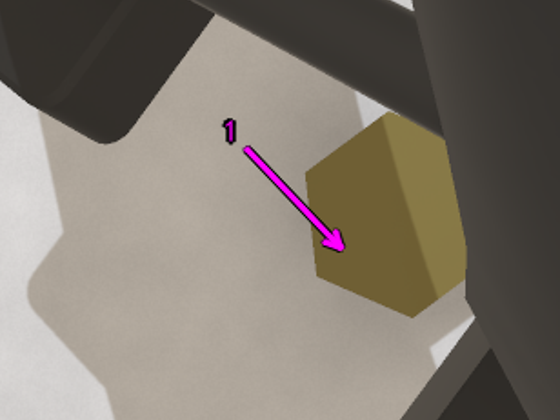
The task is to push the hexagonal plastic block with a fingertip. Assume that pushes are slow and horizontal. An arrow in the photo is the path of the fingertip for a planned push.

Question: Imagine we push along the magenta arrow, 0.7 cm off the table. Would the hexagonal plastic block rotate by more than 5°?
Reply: Yes.
